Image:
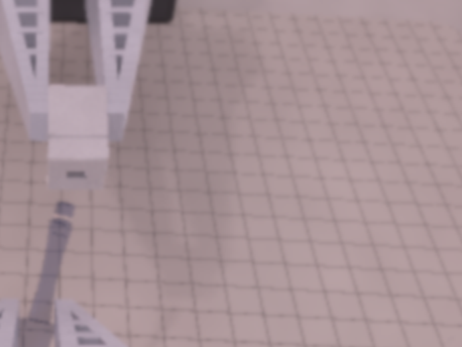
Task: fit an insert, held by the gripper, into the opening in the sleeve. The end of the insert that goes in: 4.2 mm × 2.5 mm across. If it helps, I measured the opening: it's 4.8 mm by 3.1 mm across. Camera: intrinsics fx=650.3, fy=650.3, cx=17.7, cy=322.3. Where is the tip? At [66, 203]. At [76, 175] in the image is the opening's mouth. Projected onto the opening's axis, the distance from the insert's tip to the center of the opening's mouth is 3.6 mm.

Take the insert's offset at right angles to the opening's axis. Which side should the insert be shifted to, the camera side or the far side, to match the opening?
The camera side, 6.8 mm.
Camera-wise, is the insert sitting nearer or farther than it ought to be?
farther
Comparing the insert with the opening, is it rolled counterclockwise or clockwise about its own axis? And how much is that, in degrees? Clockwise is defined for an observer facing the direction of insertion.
Can't tell exactly from this view: somewhere between 43 deg clockwise and 3 deg counterclockwise. I'd look again from closer, or from another side.
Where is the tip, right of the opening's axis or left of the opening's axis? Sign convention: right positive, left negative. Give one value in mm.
-2.7
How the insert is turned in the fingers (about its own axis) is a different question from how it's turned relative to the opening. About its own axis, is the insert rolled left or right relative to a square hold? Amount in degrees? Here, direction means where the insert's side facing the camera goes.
Can't tell exactly from this view: probably between 9 deg right and 55 deg right. A closer look or another angle would help.
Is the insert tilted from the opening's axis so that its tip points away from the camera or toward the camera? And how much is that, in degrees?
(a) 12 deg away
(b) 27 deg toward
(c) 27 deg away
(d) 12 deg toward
b
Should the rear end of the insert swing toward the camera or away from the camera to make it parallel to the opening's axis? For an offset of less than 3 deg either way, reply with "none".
Toward
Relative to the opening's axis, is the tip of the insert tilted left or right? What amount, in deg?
Right, 13 deg
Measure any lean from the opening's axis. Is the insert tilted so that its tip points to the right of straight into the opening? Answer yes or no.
yes
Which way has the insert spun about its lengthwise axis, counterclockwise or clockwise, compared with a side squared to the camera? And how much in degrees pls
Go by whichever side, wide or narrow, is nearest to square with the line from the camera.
Unclear from this view: probably between 47 deg clockwise and 1 deg clockwise. A closer look or another angle would help.
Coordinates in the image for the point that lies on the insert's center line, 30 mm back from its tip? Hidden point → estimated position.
[40, 316]
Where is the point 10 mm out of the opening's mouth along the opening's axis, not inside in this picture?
[76, 209]
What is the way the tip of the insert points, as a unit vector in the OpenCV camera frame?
[0.22, -0.97, -0.08]
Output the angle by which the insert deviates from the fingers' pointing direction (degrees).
75 deg
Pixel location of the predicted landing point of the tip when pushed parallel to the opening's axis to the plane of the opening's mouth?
[66, 191]
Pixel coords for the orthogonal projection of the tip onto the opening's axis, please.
[76, 187]
